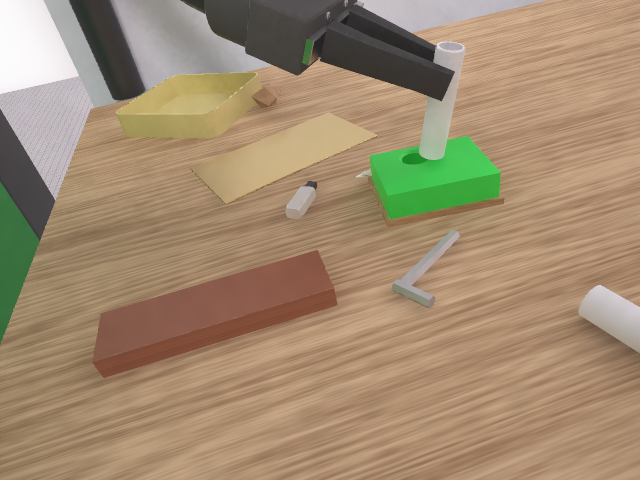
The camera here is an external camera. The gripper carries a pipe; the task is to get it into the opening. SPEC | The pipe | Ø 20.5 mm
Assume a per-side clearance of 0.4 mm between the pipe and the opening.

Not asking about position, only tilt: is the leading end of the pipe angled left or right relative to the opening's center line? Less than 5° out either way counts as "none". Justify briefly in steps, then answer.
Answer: Leading end at (431, 153)
50 mm back along its center line: (442, 95)
If it were straight, that would be at (430, 93)
The difference has a component of 11.8 px right
At about 1.36 px/mm, that's 11.8 / 1.36 = 8.7 mm
Its rear end leans asin(8.7 / 50) = 10° that way, so its leading end points left
Answer: Left
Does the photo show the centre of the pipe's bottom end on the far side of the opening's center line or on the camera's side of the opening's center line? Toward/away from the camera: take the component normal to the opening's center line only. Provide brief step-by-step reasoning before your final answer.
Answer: Leading end at (431, 153), opening at (414, 156)
Gap along the axis ≈ 4.7 mm
Pushed straight in, it lands at (431, 158)
Its miss has a component of 2.5 px towards the camera
Scale that way ≈ 0.58 px/mm
Offset = 2.5 / 0.58 = 4.3 mm
Answer: Camera's side
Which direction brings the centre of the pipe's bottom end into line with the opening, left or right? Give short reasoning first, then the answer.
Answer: Leading end at (431, 153), opening at (414, 156)
Gap along the axis ≈ 4.7 mm
Pushed straight in, it lands at (431, 158)
Its miss has a component of 17.0 px right
Scale that way ≈ 1.23 px/mm
Offset = 17.0 / 1.23 = 13.8 mm
Answer: Left
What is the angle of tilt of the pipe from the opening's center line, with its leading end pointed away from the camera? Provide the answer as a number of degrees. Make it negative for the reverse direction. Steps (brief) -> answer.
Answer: If it were straight, the pipe would be seen about 62° from end-on
It's seen about 60° from end-on
Its rear end leans 62 - 60 = 2° towards the camera, so its leading end points away from the camera
Answer: 2
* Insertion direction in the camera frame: [0.14, 0.79, 0.60]
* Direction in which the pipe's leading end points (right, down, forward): [-0.02, 0.75, 0.66]
